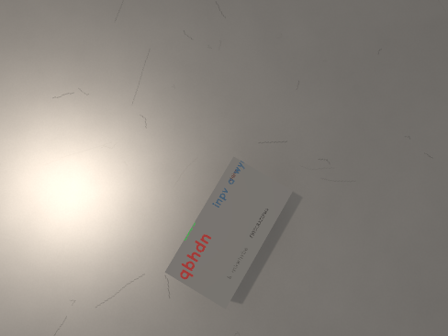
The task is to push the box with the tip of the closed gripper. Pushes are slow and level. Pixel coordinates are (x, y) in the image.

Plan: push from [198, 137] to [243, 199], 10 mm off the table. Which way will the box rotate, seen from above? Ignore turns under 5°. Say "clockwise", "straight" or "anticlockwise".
clockwise
